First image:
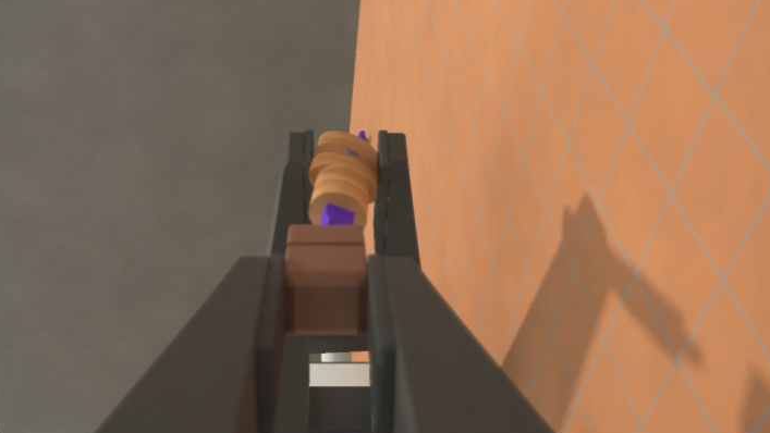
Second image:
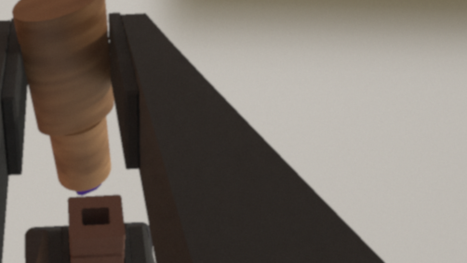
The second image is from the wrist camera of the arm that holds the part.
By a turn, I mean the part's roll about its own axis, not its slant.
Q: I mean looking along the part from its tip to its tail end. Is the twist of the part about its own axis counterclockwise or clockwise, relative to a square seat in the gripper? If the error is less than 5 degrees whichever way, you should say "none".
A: Clockwise
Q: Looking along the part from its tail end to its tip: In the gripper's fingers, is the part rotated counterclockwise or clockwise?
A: Counterclockwise
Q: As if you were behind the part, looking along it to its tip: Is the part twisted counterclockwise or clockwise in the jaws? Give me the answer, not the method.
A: Counterclockwise
